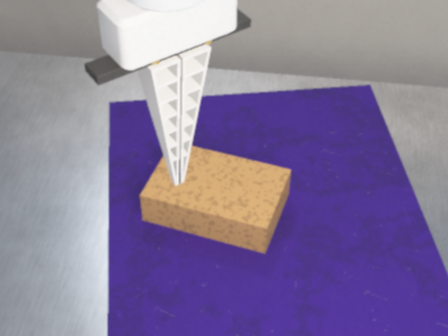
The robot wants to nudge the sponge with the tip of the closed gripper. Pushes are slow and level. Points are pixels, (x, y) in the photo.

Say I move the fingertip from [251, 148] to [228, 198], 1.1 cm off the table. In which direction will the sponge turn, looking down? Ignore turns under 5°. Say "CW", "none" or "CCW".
CW
